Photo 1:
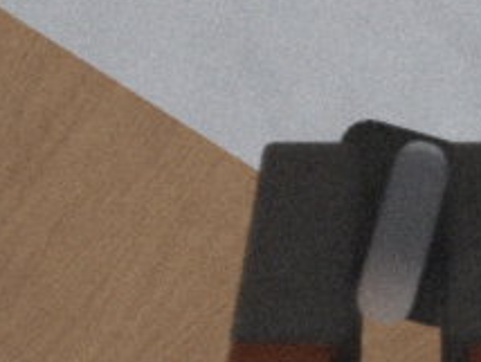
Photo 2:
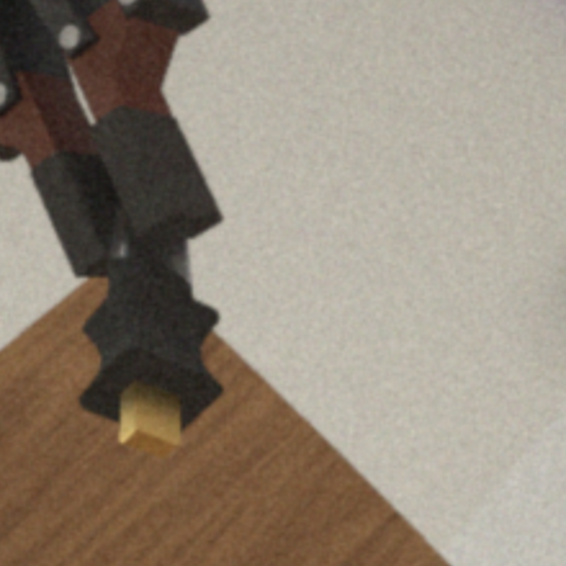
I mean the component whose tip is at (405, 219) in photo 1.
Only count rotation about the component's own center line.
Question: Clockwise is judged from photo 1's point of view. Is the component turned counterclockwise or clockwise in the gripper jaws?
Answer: clockwise
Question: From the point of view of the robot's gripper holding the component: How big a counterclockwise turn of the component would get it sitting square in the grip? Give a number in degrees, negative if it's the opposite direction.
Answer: 16
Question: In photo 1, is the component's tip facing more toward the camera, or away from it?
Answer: away
